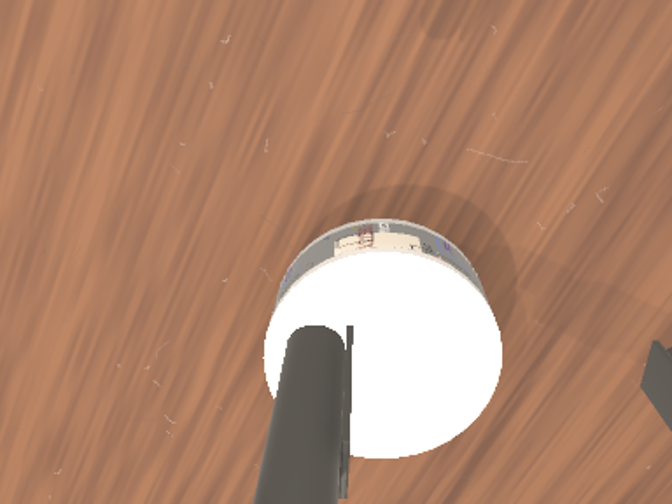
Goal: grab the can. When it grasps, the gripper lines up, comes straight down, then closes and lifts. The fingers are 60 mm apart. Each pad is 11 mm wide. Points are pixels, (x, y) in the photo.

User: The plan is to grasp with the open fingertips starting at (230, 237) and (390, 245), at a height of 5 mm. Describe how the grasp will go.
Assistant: A finger hits the can on the way in.
